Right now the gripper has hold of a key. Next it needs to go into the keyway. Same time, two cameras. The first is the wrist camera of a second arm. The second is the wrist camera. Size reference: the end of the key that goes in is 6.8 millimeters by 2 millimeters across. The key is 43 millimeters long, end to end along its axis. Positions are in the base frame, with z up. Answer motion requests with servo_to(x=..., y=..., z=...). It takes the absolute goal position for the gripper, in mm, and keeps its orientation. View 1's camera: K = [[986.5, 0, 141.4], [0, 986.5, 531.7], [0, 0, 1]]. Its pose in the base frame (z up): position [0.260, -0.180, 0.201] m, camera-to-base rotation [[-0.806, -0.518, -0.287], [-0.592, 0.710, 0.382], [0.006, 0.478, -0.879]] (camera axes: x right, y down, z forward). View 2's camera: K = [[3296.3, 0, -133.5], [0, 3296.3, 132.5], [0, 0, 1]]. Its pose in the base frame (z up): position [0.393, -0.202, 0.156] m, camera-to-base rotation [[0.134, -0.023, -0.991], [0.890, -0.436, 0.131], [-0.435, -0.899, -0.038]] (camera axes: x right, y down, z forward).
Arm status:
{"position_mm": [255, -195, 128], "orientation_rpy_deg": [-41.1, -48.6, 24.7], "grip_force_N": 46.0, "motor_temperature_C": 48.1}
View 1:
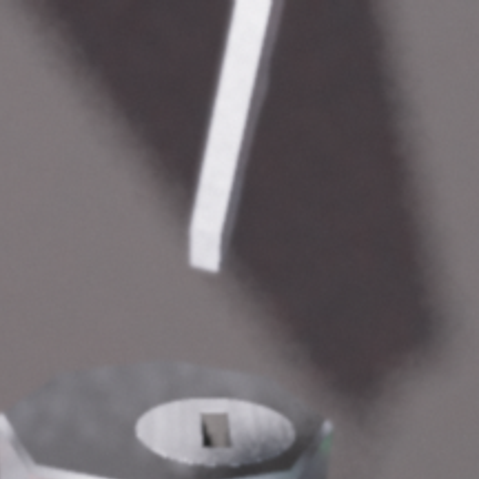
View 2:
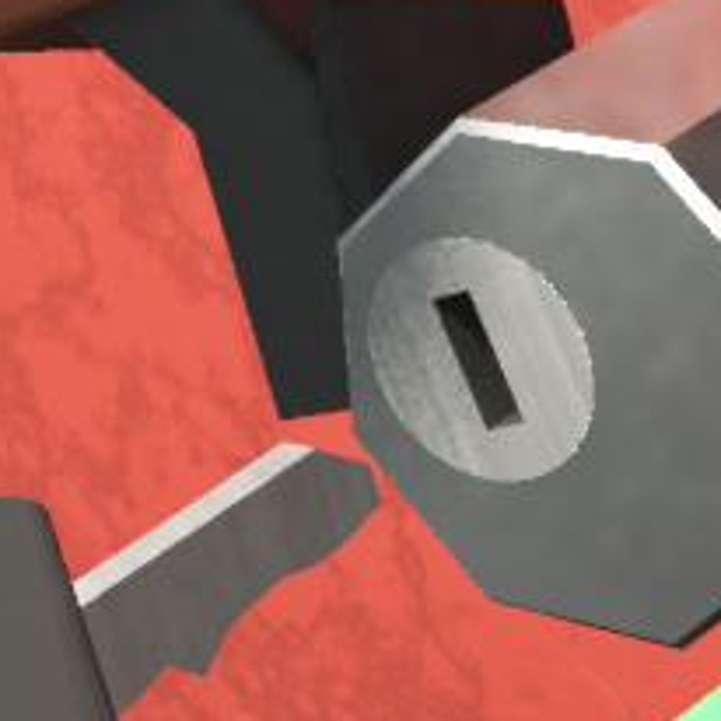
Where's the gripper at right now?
[255, -195, 128]
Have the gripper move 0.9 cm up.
servo_to(x=255, y=-195, z=137)
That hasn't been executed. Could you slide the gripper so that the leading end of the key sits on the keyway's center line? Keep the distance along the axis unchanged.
servo_to(x=254, y=-196, z=129)
